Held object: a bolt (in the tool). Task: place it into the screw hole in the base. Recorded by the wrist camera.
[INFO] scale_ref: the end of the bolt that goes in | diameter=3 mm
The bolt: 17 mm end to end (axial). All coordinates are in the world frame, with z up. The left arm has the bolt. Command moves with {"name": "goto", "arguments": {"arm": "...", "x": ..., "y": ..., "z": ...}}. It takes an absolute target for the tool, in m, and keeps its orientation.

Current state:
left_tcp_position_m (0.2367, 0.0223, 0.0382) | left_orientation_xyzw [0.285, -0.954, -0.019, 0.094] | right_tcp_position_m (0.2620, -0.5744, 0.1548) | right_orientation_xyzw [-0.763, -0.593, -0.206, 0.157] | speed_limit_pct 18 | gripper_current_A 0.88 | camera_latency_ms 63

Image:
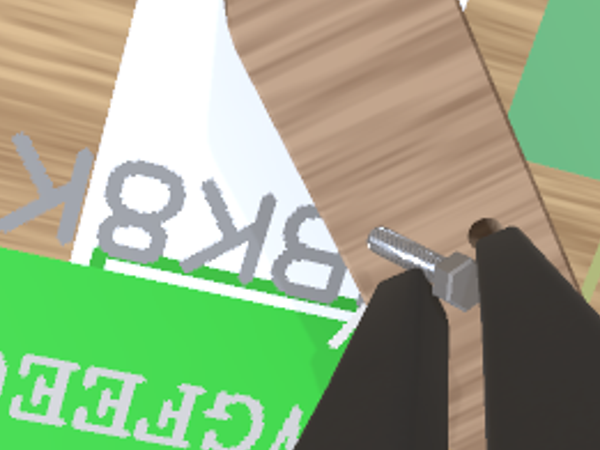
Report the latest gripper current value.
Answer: 0.88 A
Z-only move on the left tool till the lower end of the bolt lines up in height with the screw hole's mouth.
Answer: {"name": "goto", "arguments": {"arm": "left", "x": 0.2367, "y": 0.0223, "z": 0.0298}}
